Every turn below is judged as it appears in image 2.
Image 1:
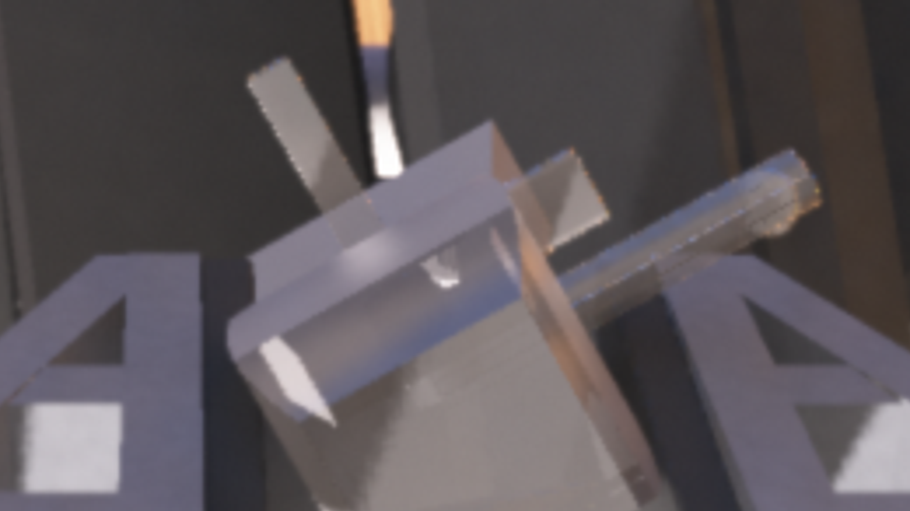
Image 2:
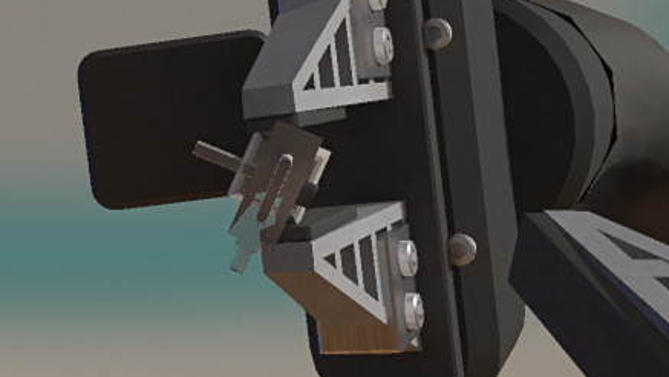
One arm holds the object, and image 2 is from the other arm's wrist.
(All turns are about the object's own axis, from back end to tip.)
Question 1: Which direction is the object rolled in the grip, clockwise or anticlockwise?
Clockwise
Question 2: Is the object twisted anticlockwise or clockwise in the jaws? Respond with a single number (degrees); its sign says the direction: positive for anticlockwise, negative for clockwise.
-30
